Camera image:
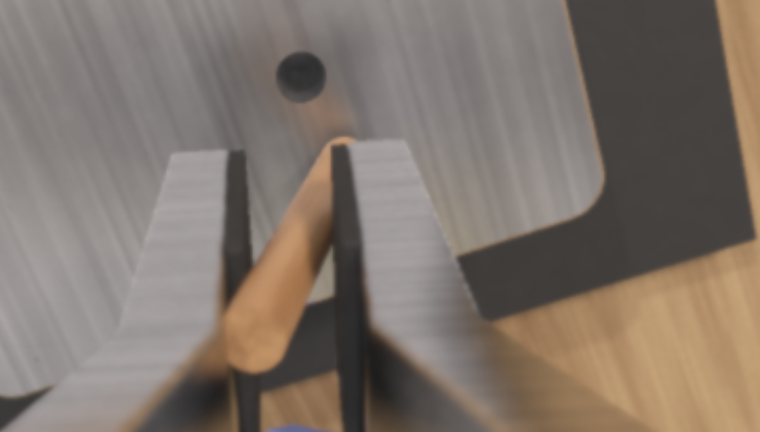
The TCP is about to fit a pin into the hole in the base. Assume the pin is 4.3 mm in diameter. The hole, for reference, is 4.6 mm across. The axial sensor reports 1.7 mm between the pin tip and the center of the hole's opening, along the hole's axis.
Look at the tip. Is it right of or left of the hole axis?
Right
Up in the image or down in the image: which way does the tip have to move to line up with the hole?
Up
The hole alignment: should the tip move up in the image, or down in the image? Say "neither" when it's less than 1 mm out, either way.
Up
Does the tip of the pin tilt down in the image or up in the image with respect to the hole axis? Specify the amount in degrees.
Down, 1 degree
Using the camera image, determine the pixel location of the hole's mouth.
(300, 77)
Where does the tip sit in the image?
(344, 160)
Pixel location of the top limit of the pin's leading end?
(345, 137)
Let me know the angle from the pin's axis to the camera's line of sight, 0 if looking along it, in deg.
17 degrees
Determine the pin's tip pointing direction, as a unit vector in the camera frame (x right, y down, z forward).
[0.22, -0.44, 0.87]
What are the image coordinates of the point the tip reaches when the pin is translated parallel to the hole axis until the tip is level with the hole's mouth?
(343, 155)
